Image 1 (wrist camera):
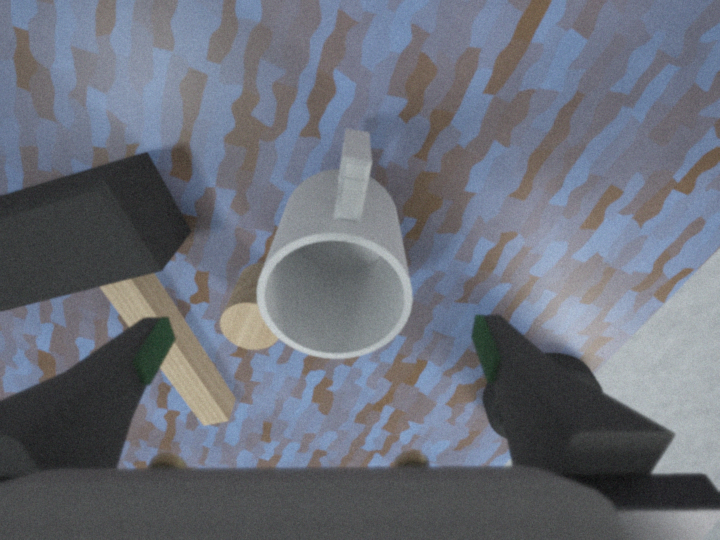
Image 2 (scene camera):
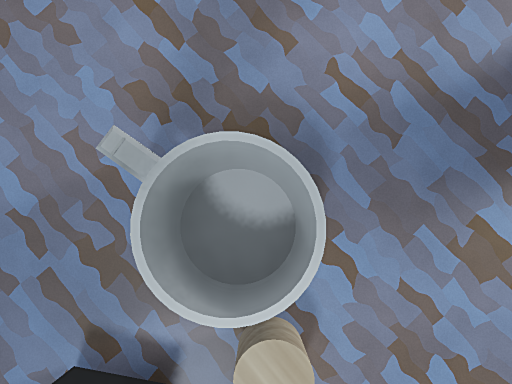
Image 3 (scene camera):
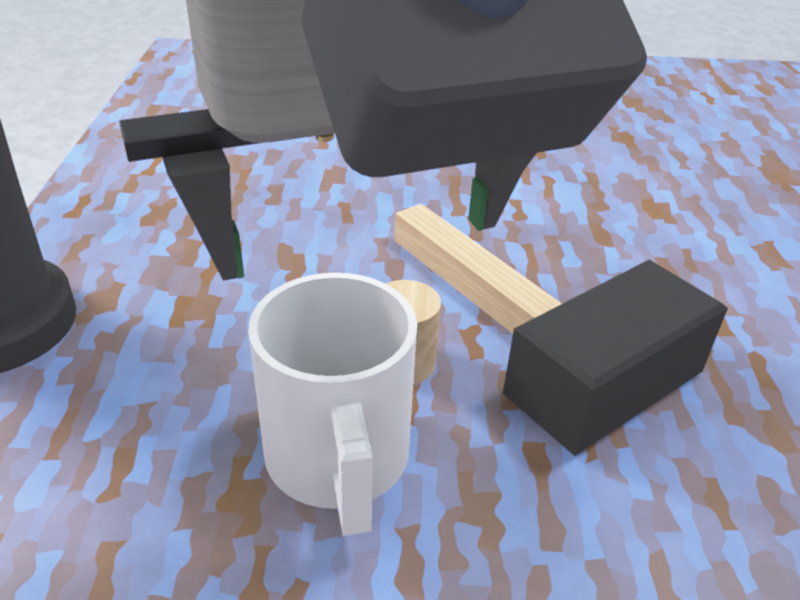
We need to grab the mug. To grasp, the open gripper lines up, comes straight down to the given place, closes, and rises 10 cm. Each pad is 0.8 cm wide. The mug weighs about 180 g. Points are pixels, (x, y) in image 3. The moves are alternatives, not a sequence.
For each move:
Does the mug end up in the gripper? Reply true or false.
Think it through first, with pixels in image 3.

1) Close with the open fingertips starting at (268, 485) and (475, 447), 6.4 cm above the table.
Way in: clear.
The fingers overlap it by 0.6 cm from their tips.
Width at the pads: 1.1 cm
Once gripped, the pads press on it head-on.
Weight: about 180 g
Center of mass: (337, 408), 5.6 cm horizontally from the middle of where it's gripped
The pads can hold that.
Answer: true

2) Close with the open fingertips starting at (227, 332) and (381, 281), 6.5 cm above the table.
Way in: clear.
The fingers overlap it by 1.6 cm from their tips.
They meet a corner or a slope.
That's too steep for friction to hold.
Answer: false

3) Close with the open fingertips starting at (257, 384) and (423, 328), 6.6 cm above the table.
Way in: clear.
The fingers overlap it by 1.6 cm from their tips.
Width at the pads: 7.0 cm
Once gripped, the pads press on it head-on.
Weight: about 180 g
Center of mass: (337, 408), 0.1 cm horizontally from the middle of where it's gripped
The pads can hold that.
Answer: true

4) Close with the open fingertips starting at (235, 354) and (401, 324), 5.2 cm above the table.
Way in: clear.
The fingers overlap it by 2.9 cm from their tips.
Width at the pads: 6.0 cm
Once gripped, the pads press on it about 15° from head-on.
Weight: about 180 g
Center of mass: (337, 408), 3.0 cm horizontally from the middle of where it's gripped
The pads can hold that.
Answer: true

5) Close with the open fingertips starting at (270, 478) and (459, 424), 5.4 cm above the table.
Way in: clear.
The fingers overlap it by 1.5 cm from their tips.
Width at the pads: 1.2 cm
Once gripped, the pads press on it head-on.
Weight: about 180 g
Center of mass: (337, 408), 4.5 cm horizontally from the middle of where it's gripped
The pads can hold that.
Answer: true

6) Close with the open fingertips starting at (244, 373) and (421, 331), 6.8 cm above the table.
Way in: clear.
The fingers overlap it by 1.3 cm from their tips.
Width at the pads: 7.0 cm
Once gripped, the pads press on it about 10° from head-on.
Weight: about 180 g
Center of mass: (337, 408), 0.5 cm horizontally from the middle of where it's gripped
The pads can hold that.
Answer: true

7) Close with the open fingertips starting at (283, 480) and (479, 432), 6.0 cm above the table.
Way in: clear.
The fingers overlap it by 0.9 cm from their tips.
Width at the pads: 1.2 cm
Once gripped, the pads press on it head-on.
Weight: about 180 g
Center of mass: (337, 408), 5.2 cm horizontally from the middle of where it's gripped
The pads can hold that.
Answer: true
